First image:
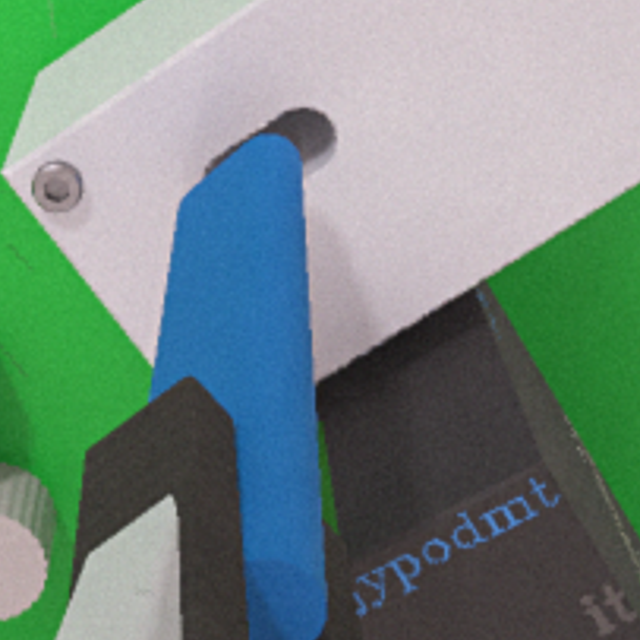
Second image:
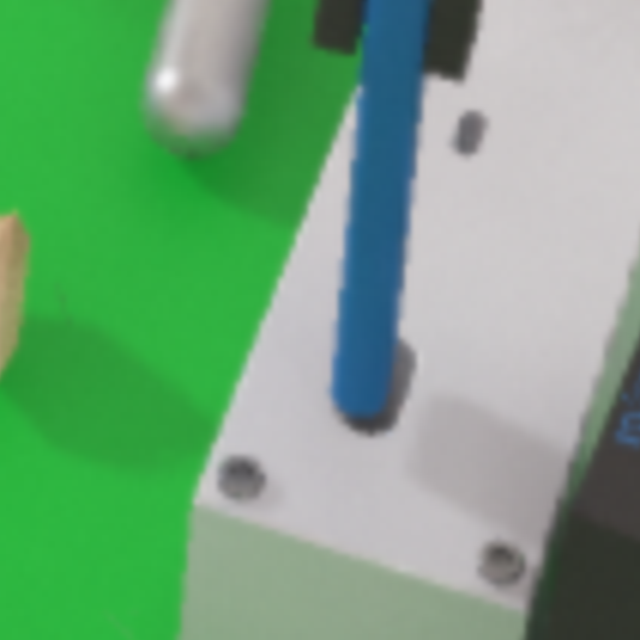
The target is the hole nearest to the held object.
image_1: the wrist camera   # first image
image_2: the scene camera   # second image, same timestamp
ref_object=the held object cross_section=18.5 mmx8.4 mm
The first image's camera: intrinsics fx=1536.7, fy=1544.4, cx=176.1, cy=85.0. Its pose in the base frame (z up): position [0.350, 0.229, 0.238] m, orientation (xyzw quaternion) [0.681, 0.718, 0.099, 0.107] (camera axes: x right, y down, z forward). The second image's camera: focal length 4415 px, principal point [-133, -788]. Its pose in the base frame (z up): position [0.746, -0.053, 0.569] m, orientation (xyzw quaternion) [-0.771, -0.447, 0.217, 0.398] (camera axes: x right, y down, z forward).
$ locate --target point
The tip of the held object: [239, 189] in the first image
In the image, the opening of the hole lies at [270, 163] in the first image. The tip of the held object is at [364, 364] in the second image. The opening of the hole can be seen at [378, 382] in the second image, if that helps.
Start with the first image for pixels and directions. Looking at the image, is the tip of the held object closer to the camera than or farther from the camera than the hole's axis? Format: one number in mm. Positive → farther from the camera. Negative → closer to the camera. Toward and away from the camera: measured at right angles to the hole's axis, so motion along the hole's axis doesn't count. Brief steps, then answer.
The first image: tip at [239, 189], hole at [270, 163]
The second image: tip at [364, 364], hole at [378, 382]
Let g be the gap along the axis, d the offset away from the first image's camera, and s the offset to the right in the first image
s ≈ -4.4 mm
In the first image it looks 2.9 mm out along the axis: 0.34 g + 0.94 d + 0.03 s = 2.9
In the second image it looks 2.1 mm out along the axis: 0.64 g - 0.49 d + 0.59 s = 2.1
Solving: g = 7.7 mm, d = 0.4 mm
Answer: +0.4

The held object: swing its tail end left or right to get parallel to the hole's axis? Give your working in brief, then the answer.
Tip at [239, 189]
50 mm back along its center line: [229, 379]
If it were straight, that would be at [249, 373]
The difference has a component of 20.7 px left
At about 10.32 px/mm, that's 20.7 / 10.32 = 2.0 mm
Its tail end leans asin(2.0 / 50) = 2° that way, so its tip points right
Answer: Right

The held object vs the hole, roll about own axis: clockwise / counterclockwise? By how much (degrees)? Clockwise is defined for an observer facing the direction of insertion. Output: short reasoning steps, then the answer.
Across its tip, its midline runs from [186, 233] to [292, 145]
Matched to the hole, that would run from [181, 227] to [298, 151]
So it's rolled about 7° counterclockwise
Answer: 7° counterclockwise

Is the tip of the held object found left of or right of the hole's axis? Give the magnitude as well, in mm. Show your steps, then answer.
Tip at [239, 189], hole at [270, 163]
Gap along the axis ≈ 7.6 mm
Pushed straight in, it lands at [237, 169]
Its miss has a component of 33.3 px left
Scale that way ≈ 7.55 px/mm
Offset = 33.3 / 7.55 = 4.4 mm
Answer: 4.4 mm left

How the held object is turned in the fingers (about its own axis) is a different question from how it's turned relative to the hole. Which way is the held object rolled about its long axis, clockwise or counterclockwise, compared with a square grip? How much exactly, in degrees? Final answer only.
3° counterclockwise
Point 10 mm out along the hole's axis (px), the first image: [273, 189]
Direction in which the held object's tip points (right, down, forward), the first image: [0.06, -0.30, 0.95]
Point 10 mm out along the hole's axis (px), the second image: [384, 336]
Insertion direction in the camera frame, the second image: [-0.02, 0.81, 0.59]
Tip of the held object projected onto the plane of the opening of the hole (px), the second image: [359, 399]

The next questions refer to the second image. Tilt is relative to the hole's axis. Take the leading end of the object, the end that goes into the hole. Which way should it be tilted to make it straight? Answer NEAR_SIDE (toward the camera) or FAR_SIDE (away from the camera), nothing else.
NEAR_SIDE

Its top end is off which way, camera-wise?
Toward the camera.
